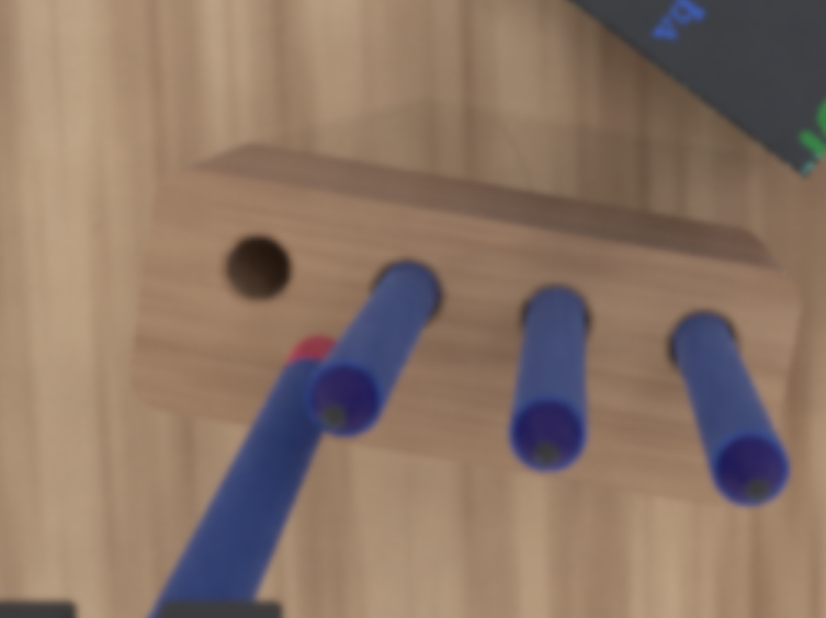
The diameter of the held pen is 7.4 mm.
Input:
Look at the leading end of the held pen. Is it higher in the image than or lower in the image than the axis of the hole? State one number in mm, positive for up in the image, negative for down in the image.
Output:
-10

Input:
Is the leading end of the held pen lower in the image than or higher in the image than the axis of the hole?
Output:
Lower

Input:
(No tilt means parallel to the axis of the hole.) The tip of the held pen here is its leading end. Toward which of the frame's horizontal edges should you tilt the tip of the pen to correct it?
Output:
Toward the bottom edge

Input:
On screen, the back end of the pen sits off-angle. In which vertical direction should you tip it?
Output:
Up
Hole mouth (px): [258, 269]
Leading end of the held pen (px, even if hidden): [320, 362]
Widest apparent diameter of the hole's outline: 67 px
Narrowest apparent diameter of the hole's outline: 64 px
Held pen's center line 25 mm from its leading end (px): [293, 418]
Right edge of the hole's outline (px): [291, 269]
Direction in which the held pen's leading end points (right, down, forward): [0.00, -0.25, 0.97]
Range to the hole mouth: 24.8 cm

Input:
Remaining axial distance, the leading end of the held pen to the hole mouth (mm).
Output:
Unclear from nearly end-on: roughly 2 to 28 mm. A look from the side would help.
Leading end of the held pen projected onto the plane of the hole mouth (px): [329, 349]
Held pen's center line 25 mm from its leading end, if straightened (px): [290, 402]
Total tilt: 4.2 degrees
